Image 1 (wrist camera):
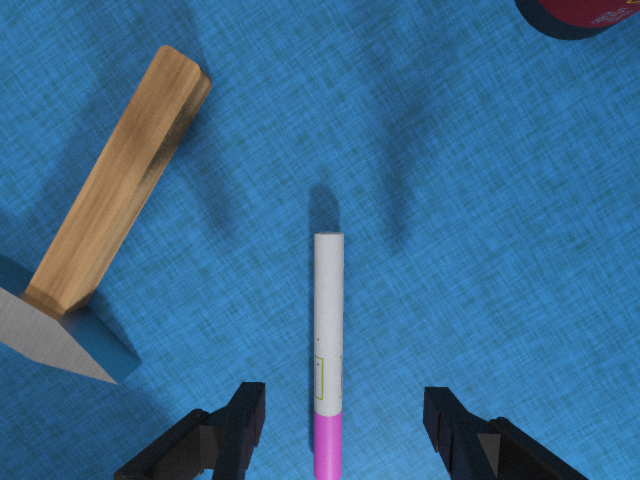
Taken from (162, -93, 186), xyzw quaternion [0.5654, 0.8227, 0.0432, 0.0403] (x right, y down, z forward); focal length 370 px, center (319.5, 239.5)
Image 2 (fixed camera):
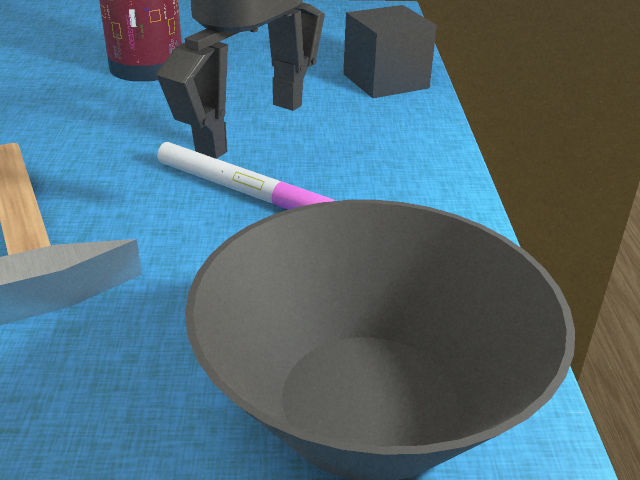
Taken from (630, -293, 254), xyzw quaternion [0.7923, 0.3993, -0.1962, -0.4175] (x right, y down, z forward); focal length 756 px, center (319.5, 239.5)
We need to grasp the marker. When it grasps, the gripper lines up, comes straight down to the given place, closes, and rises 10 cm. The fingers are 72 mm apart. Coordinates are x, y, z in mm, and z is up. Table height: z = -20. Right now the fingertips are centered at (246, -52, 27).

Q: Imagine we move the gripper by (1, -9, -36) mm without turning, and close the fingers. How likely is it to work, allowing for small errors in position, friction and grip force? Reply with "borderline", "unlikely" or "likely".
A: borderline

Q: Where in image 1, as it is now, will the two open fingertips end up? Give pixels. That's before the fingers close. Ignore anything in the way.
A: (260, 360) and (390, 363)

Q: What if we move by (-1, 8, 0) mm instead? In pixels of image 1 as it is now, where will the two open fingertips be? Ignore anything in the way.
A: (283, 403) and (441, 407)

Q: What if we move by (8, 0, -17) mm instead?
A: (266, 394) and (408, 398)

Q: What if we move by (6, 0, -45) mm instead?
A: (274, 367) and (399, 370)

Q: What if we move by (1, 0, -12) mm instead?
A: (268, 389) and (415, 392)

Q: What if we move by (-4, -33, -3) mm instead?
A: (201, 364) and (357, 368)

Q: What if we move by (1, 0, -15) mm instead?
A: (269, 385) and (414, 389)
